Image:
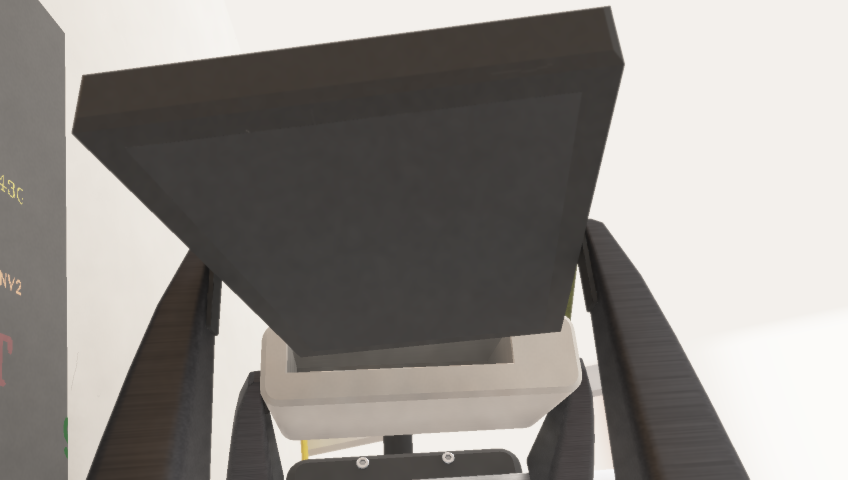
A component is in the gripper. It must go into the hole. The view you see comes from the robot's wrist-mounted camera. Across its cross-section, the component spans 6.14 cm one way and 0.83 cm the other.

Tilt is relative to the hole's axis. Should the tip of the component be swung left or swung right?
It should be swung left.

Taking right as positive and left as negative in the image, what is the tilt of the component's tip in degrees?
11°

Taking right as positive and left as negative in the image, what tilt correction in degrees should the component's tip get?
-11°

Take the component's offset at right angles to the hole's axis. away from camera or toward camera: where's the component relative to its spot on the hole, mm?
toward camera, 4 mm

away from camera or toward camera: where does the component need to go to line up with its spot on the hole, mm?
away from camera, 4 mm

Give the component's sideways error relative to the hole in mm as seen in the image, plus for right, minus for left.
+6 mm

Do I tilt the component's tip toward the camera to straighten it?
Yes.
